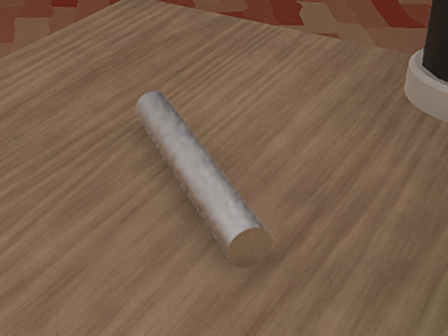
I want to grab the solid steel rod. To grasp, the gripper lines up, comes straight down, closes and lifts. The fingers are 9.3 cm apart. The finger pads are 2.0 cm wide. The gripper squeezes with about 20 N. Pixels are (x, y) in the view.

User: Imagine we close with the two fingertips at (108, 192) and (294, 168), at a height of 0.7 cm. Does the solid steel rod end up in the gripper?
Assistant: Yes.
